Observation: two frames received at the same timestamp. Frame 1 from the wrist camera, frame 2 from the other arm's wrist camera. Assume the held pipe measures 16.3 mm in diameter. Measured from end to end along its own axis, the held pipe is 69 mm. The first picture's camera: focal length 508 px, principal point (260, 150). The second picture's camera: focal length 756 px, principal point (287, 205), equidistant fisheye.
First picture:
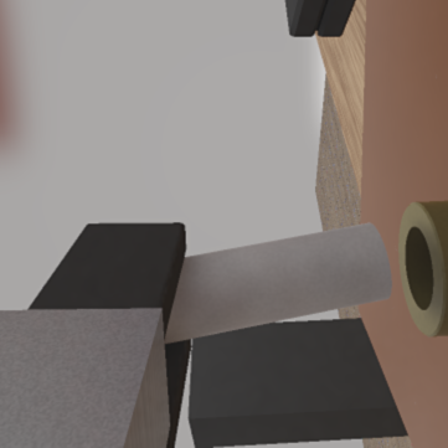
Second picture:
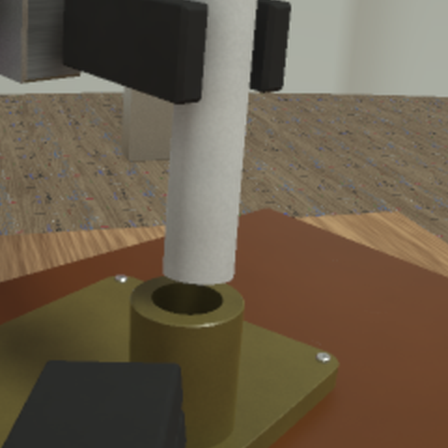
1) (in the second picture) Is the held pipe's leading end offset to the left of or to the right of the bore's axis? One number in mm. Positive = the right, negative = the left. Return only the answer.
2.3

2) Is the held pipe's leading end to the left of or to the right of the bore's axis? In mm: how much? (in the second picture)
2.3 mm right

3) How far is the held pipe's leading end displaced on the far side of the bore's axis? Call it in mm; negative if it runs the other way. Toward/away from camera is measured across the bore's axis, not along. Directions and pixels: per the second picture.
-2.6

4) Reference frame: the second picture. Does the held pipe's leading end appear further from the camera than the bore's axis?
No

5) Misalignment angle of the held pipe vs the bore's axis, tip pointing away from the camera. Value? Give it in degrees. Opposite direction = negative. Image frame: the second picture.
-8

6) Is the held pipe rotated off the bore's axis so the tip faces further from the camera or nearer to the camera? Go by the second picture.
Nearer
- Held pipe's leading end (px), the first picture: (377, 260)
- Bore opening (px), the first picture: (418, 267)
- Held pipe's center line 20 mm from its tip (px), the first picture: (286, 278)
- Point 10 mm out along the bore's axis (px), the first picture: (370, 269)
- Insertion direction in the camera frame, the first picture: [1.00, -0.04, 0.04]
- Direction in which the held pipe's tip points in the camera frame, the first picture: [0.98, -0.16, 0.10]
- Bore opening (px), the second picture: (187, 298)
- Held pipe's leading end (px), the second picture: (198, 273)
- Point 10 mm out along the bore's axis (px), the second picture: (189, 259)
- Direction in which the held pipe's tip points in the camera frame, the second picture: [-0.09, 0.98, 0.19]
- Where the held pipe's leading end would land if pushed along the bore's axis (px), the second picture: (196, 303)
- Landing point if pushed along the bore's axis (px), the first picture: (412, 258)

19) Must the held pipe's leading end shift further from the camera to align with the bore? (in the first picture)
No

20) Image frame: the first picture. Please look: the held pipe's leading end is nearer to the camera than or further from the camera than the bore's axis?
Further

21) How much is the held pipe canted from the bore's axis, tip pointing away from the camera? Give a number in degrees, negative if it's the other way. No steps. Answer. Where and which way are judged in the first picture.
2

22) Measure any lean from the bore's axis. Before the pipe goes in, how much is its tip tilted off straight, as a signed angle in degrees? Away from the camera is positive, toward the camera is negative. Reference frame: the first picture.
+2°
